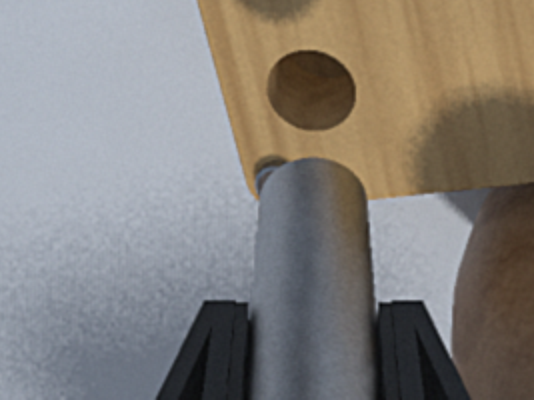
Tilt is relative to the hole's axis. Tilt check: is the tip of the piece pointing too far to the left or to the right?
left
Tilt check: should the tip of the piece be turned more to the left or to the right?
right
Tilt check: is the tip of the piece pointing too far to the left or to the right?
left
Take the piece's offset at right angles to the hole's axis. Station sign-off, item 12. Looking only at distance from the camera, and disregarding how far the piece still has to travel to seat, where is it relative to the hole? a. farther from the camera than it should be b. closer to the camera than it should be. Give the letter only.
b
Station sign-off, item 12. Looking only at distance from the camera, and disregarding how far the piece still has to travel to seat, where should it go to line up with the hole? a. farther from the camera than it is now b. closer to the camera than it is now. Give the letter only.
a
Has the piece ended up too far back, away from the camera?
No
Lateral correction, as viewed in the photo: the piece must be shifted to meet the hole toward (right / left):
Left
